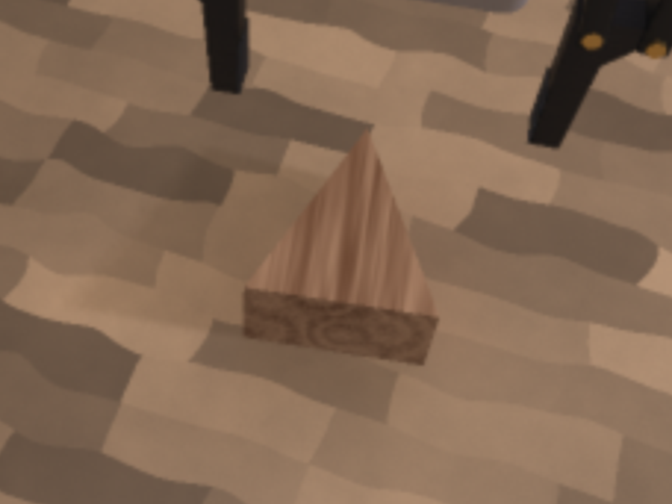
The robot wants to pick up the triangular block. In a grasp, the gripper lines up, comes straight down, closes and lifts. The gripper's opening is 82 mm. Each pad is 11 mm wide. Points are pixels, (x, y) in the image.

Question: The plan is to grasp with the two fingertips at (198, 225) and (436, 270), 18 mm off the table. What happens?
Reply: It's held firmly, and lifts cleanly.
